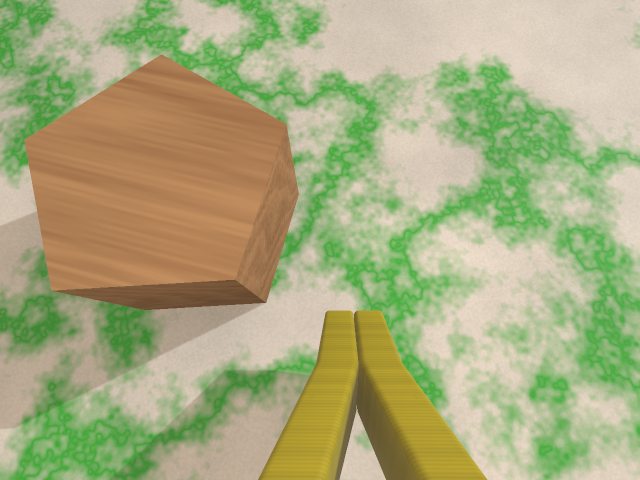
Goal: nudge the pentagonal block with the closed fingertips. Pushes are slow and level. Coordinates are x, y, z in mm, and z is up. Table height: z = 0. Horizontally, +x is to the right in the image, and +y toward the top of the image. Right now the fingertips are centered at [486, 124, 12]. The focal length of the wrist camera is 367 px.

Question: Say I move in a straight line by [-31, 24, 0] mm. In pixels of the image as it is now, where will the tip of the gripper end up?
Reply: [239, 247]

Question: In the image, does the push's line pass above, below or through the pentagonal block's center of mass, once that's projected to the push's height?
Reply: Through it

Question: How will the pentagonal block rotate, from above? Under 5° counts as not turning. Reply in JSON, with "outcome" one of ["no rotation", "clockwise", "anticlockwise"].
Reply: {"outcome": "no rotation"}

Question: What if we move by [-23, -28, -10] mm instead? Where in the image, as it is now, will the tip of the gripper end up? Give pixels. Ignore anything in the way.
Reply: [269, 443]

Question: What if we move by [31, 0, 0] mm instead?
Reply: [473, 336]
